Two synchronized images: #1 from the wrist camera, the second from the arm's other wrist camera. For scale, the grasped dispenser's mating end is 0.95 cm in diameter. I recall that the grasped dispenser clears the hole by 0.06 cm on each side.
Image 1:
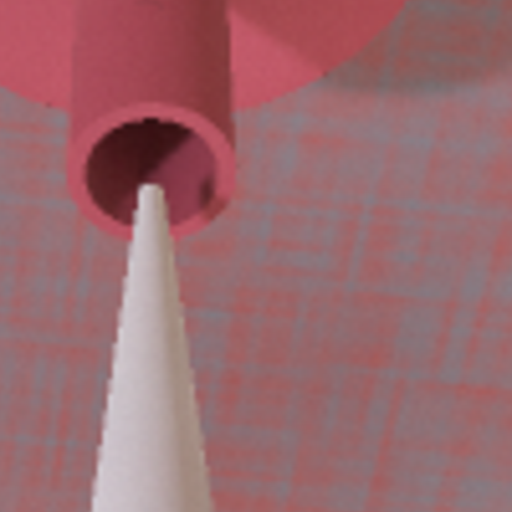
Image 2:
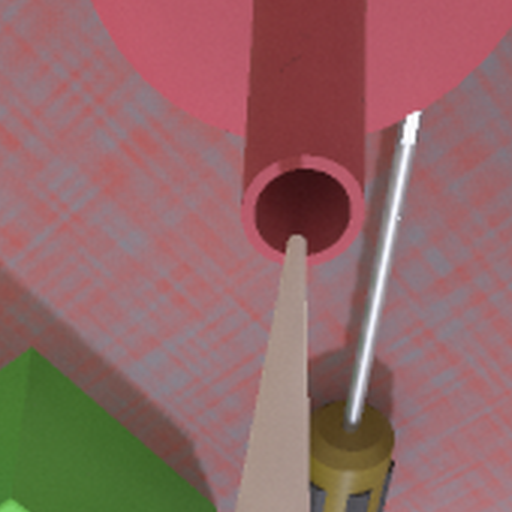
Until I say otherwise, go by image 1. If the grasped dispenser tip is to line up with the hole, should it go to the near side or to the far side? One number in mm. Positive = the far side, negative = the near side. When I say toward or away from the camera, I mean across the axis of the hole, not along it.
0.8
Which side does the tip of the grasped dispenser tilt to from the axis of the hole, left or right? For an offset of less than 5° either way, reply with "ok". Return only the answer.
ok
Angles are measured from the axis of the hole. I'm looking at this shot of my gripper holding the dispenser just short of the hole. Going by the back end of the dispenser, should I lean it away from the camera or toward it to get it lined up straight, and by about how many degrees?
Away from the camera, 3°
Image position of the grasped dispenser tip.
(151, 193)
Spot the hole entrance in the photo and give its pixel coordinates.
(151, 174)
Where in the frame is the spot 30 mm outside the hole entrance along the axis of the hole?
(151, 423)
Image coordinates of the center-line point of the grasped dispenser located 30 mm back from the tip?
(151, 431)
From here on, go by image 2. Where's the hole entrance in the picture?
(302, 213)
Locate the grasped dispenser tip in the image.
(296, 242)
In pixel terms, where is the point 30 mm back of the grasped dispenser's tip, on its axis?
(277, 462)
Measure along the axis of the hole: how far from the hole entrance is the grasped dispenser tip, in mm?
3.7 mm
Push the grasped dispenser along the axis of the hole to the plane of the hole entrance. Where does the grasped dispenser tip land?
(297, 218)
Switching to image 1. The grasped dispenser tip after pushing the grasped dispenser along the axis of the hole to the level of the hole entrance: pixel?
(151, 166)
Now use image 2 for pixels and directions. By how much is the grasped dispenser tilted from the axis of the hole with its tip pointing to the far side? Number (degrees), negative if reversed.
-2
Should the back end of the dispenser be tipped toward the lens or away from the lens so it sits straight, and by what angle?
Toward the lens, 2°
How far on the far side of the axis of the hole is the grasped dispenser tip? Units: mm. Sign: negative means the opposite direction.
0.6
